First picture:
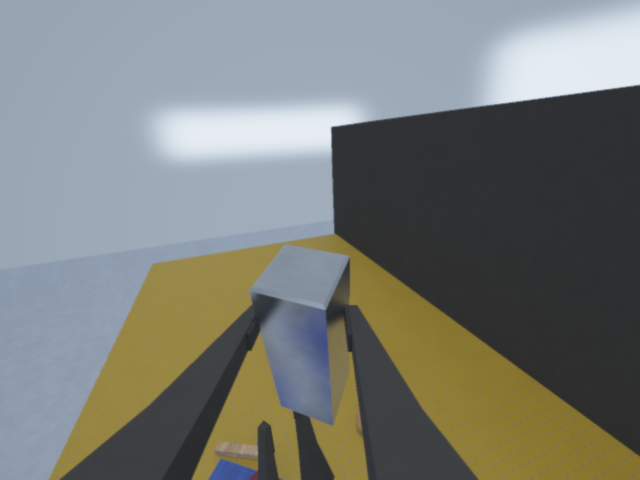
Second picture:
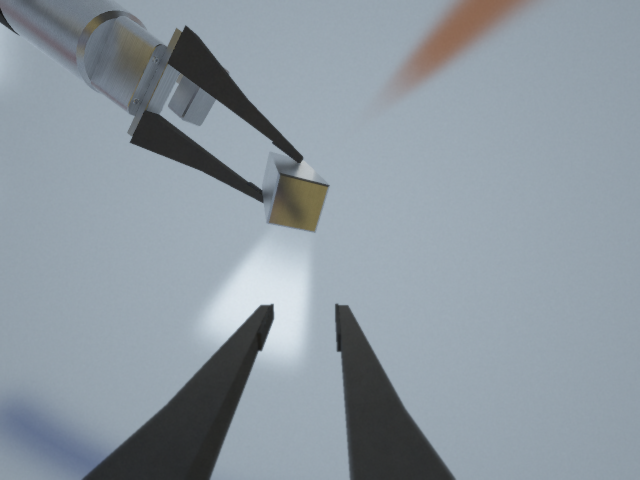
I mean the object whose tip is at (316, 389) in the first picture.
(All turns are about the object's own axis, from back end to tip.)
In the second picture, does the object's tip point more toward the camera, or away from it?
toward
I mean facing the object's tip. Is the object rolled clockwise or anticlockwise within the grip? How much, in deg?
anticlockwise, 19.3°
